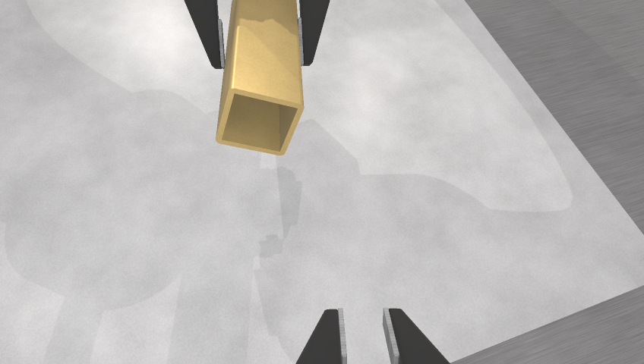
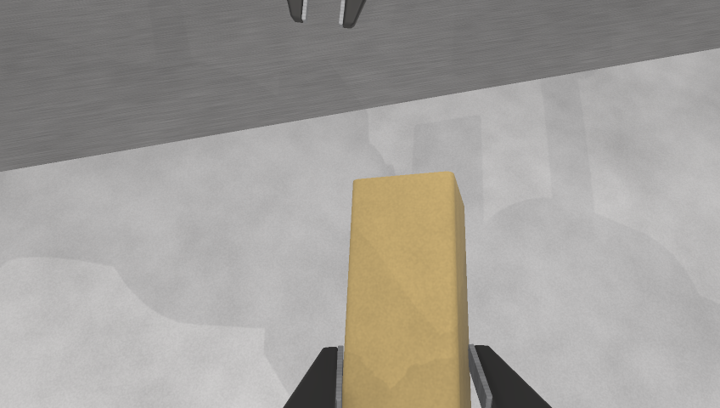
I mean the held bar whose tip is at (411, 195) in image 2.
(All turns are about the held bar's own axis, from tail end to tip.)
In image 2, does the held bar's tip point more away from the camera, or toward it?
away
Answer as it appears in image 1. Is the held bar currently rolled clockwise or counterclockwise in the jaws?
clockwise
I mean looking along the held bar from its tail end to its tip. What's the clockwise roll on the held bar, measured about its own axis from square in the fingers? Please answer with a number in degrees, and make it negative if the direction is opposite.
-17
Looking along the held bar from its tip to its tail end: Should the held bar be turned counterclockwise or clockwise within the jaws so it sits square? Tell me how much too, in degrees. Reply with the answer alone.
counterclockwise, 17 deg
